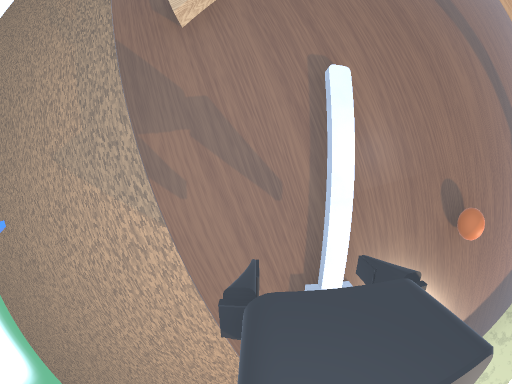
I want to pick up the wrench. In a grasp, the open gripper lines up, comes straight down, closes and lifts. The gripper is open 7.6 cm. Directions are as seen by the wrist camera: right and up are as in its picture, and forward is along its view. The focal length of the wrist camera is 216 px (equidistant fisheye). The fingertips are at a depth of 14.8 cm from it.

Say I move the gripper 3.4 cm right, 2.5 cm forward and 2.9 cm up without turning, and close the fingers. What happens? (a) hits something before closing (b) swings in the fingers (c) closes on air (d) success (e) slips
c

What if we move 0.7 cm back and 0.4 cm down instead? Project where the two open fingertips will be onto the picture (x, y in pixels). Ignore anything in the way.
(258, 277) and (360, 272)

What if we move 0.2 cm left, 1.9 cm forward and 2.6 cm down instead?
(255, 289) and (342, 285)

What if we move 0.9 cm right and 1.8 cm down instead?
(271, 290) and (364, 283)

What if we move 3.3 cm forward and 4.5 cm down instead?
(258, 300) and (336, 296)
